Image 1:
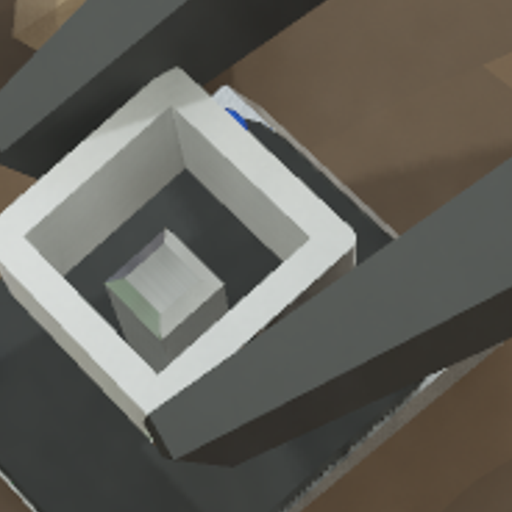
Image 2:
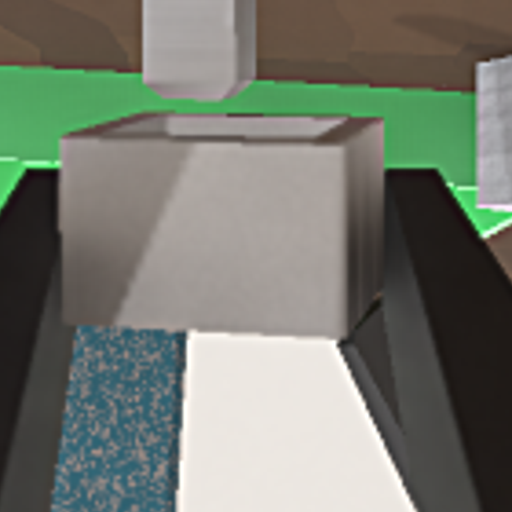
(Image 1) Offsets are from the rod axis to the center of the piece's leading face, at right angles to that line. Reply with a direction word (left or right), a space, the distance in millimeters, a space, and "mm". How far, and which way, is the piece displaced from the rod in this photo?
right 1.4 mm
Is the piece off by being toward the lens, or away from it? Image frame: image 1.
Toward the lens, 2.7 mm.
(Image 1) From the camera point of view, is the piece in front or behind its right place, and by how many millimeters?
In front, 2.7 mm
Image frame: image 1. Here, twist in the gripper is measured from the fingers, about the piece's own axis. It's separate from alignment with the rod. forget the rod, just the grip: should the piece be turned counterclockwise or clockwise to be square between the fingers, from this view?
clockwise
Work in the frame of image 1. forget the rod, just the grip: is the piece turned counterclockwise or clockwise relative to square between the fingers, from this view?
counterclockwise
